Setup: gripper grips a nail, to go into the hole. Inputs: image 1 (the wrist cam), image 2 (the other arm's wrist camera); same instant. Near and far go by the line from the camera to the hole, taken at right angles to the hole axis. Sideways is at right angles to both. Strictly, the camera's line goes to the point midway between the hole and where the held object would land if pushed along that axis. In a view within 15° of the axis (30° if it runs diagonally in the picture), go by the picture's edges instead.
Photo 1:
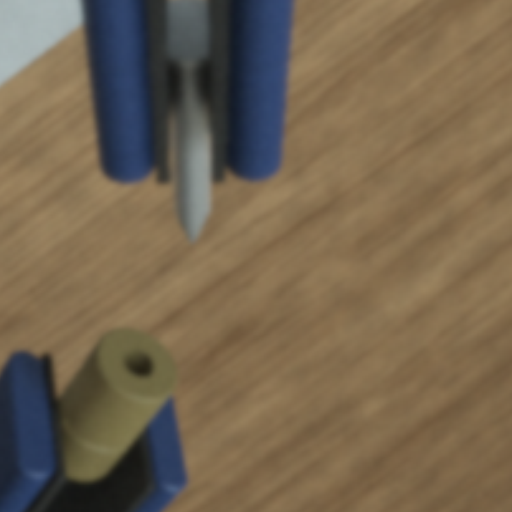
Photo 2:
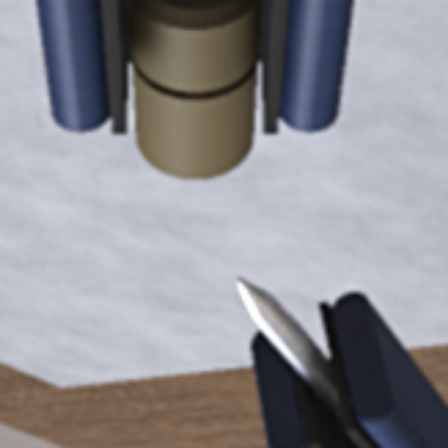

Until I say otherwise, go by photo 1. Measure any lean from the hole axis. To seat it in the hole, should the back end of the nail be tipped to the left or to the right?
right
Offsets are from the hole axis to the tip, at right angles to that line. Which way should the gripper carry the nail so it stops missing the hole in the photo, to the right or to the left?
It should carry it to the right.
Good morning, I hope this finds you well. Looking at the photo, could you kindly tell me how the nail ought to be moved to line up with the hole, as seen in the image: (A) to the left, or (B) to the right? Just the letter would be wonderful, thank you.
B
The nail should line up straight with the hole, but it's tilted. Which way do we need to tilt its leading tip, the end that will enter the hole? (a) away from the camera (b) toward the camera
b
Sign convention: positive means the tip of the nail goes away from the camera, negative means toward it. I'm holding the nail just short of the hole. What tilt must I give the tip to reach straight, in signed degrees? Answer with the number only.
-20
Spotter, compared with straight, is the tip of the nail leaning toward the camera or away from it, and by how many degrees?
Away from the camera, 20°
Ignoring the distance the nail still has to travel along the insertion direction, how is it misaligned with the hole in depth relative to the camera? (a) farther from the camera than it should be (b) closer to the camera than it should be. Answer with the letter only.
b
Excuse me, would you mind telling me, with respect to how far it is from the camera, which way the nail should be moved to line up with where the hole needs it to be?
Farther from the camera
